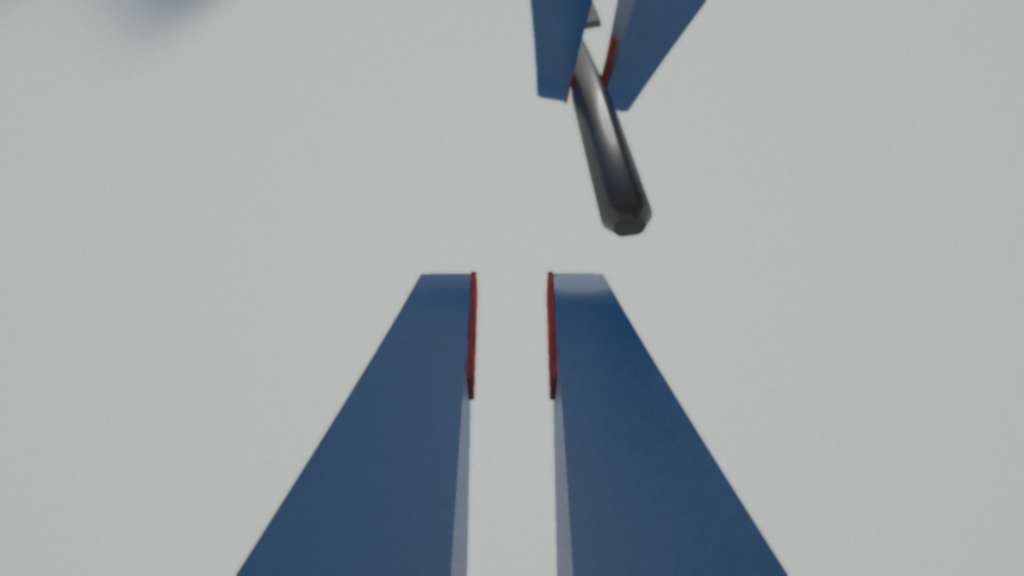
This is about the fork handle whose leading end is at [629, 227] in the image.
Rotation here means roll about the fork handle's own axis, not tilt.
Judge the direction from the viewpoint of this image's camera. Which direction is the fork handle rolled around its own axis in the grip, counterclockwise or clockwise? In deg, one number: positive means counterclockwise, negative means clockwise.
18.9

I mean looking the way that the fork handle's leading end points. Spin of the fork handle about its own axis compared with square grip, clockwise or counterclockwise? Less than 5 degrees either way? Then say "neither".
Clockwise

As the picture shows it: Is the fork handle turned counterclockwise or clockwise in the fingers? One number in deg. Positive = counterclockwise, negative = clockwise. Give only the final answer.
18.9
